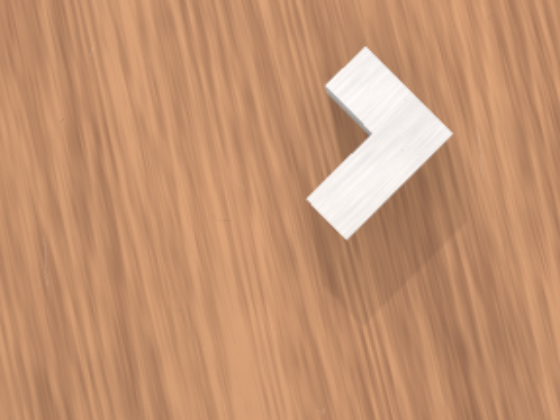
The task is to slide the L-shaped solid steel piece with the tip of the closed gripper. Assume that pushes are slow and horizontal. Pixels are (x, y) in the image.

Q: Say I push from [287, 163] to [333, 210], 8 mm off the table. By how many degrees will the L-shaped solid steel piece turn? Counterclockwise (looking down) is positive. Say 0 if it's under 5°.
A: 21
